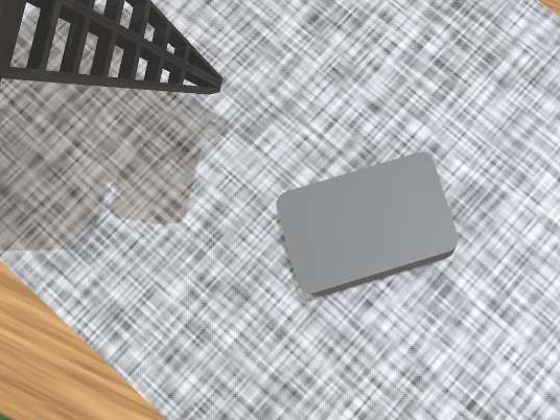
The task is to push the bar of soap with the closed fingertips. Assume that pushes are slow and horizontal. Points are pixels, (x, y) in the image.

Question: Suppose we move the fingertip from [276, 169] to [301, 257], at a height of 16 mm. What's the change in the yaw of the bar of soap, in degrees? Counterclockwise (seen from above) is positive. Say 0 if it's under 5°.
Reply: 32
